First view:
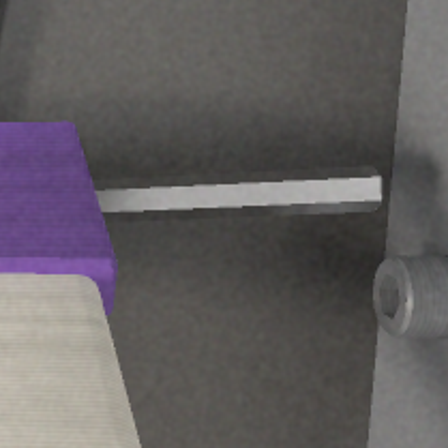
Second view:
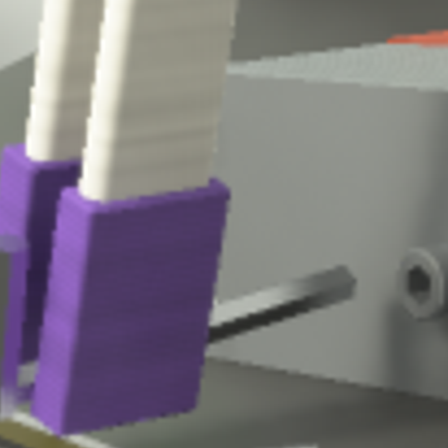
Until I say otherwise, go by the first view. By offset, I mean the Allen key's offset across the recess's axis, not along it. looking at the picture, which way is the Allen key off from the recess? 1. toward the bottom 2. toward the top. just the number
2

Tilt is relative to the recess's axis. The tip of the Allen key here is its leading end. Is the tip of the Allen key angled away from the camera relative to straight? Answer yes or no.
no

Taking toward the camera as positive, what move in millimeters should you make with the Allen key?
-2 mm

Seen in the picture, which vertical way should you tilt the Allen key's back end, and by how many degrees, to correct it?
Up, 3°
